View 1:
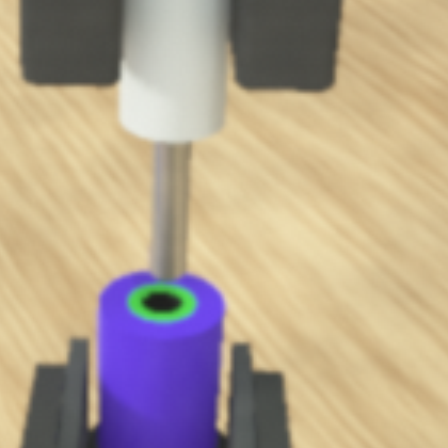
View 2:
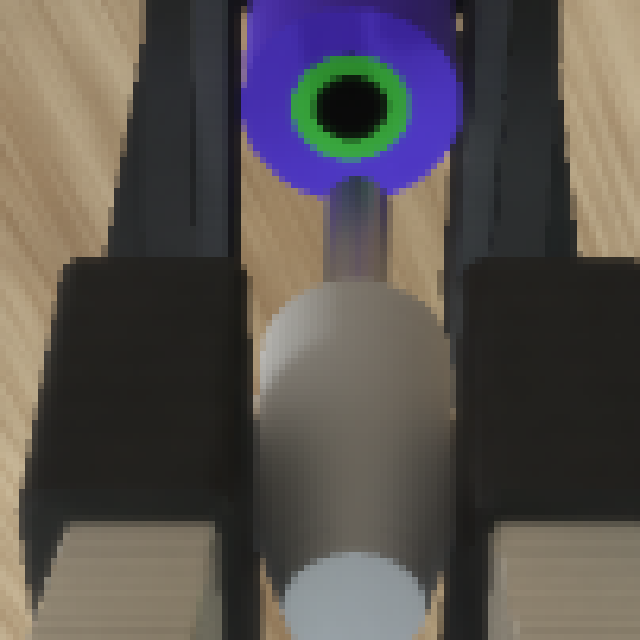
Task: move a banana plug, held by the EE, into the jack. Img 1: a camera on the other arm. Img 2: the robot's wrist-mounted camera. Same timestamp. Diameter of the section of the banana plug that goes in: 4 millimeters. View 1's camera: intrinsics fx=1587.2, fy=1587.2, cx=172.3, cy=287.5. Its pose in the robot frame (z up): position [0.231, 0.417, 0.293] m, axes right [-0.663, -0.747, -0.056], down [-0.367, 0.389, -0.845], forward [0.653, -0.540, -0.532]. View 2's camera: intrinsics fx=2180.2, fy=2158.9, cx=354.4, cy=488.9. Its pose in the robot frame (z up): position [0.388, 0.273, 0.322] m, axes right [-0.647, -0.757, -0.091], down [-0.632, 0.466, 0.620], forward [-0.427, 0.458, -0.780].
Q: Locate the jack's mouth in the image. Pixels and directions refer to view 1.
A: (162, 302)
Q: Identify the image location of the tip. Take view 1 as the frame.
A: (167, 274)
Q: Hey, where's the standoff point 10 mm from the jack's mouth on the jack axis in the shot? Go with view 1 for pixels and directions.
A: (164, 223)
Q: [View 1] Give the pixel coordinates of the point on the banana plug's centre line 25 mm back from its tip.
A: (175, 53)
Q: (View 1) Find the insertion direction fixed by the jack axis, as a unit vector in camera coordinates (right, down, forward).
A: [-0.03, 0.84, 0.54]
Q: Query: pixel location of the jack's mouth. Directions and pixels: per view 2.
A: (350, 107)
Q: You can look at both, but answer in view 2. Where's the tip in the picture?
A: (356, 200)
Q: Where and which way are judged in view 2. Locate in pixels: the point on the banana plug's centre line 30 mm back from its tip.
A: (355, 488)
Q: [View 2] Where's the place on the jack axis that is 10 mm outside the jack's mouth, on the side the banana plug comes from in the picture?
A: (350, 189)
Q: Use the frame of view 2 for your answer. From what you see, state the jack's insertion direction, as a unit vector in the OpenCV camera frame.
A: [0.00, -0.63, 0.78]
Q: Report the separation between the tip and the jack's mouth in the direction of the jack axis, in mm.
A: 6 mm
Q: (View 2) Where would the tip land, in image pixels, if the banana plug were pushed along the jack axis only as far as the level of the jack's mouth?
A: (357, 153)
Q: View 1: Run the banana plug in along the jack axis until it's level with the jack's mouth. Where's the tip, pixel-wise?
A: (166, 319)
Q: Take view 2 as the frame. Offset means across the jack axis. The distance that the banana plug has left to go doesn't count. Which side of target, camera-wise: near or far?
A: Far.
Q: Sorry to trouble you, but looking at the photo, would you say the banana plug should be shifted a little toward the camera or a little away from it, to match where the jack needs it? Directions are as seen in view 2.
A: toward
